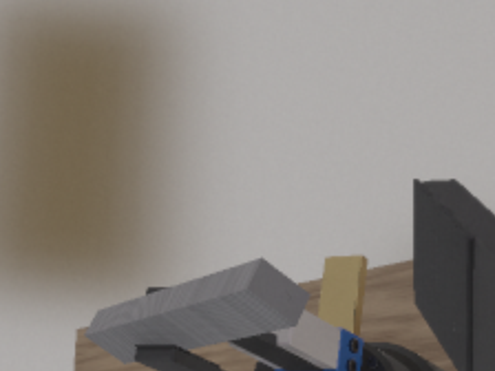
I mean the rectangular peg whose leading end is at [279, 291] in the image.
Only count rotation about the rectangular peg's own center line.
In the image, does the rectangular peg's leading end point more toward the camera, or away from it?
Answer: Toward
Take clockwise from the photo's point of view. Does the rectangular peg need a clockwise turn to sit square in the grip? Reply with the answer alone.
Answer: No
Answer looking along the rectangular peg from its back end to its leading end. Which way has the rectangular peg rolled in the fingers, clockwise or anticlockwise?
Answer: Anticlockwise
